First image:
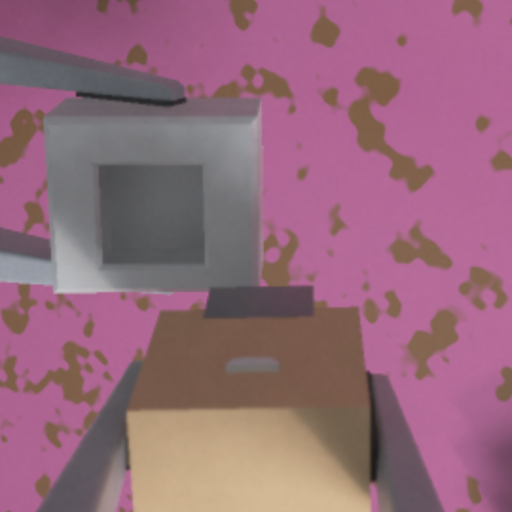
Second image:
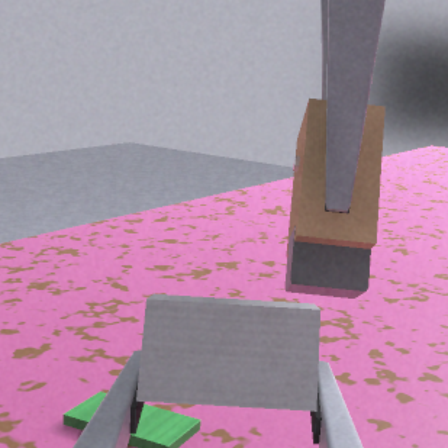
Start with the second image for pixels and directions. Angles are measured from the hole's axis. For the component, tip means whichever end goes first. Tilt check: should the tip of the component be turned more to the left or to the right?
right
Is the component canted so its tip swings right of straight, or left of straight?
Left
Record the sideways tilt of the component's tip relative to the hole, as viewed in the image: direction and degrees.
Left, 2°
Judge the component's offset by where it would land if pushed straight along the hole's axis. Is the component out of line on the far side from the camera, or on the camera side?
On the far side from the camera, 17.2 mm.
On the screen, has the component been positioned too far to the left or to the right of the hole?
It has been positioned too far to the right.
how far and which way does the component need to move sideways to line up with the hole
14.9 mm left
